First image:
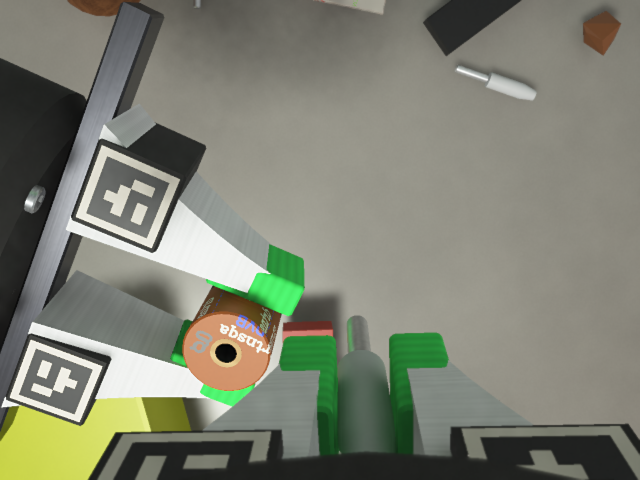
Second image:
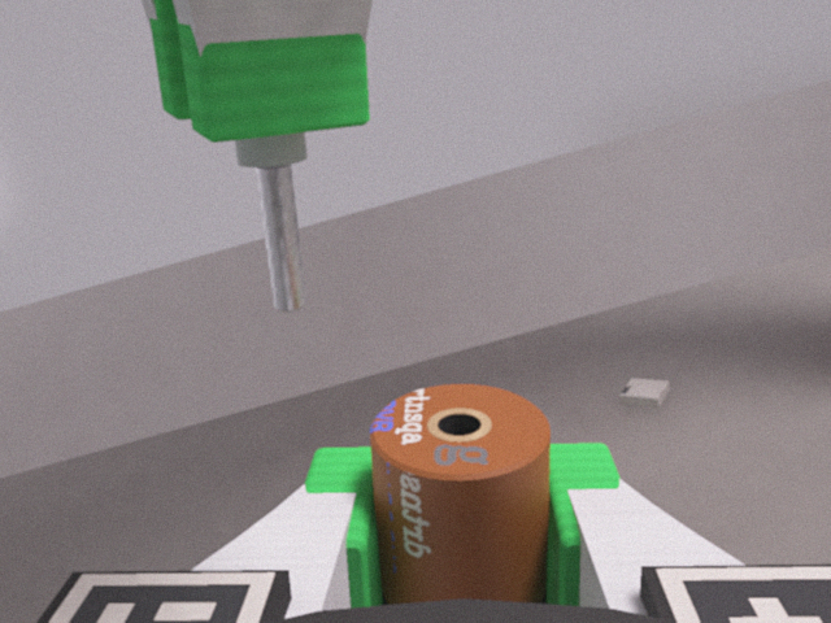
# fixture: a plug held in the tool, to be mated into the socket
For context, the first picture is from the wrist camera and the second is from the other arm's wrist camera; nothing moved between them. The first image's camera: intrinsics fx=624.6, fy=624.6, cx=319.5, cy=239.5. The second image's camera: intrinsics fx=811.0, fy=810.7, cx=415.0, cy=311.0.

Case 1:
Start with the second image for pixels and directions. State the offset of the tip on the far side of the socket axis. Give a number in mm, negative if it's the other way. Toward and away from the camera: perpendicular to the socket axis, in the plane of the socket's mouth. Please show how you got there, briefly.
The second image: tip at (291, 308), socket at (459, 424)
The first image: tip at (356, 323), socket at (225, 353)
Let g be the gap along the axis, d the offset away from the second image's camera, and s the offset to the right in the second image
s ≈ -17.4 mm
In the second image it looks 14.3 mm out along the axis: 0.86 g + 0.51 d + 0.06 s = 14.3
In the first image it looks 20.8 mm across the axis (right is positive): 1.0 d + 0.06 s = 20.8
Solving: g = 4.9 mm, d = 21.8 mm
Final answer: 21.8

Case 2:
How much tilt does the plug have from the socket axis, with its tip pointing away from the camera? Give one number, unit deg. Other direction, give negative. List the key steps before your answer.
If it were straight, the plug would be seen about 68° from end-on
It's seen about 70° from end-on
Its rear end leans 70 - 68 = 2° further from the camera, so its tip points nearer to the camera
Final answer: -2

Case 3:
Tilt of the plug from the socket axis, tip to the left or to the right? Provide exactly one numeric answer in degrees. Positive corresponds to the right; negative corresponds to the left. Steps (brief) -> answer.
Tip at (291, 308)
10 mm back along its center line: (281, 228)
If it were straight, that would be at (282, 229)
The difference has a component of 1.3 px to the left
At about 8.66 px/mm, that's 1.3 / 8.66 = 0.2 mm
Its rear end leans asin(0.2 / 10) = 1° that way, so its tip points to the right
Final answer: 1
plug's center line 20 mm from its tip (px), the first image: (361, 378)
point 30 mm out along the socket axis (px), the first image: (189, 444)
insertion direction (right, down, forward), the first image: [0.05, -0.31, 0.95]
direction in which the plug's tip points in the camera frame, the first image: [0.02, -0.30, 0.95]
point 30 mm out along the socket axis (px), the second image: (451, 121)
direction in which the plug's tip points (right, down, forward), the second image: [0.06, 0.93, 0.37]
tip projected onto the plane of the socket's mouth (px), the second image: (295, 345)
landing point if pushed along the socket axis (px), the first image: (356, 312)

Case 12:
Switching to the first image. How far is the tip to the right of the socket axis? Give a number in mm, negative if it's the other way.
23.8
